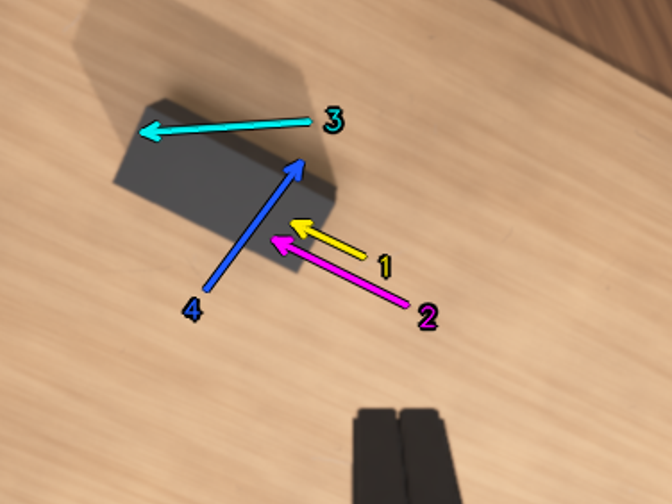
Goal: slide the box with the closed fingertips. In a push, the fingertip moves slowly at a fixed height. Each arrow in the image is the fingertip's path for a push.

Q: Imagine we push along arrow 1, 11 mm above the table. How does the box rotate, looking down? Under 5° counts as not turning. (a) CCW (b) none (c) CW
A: b
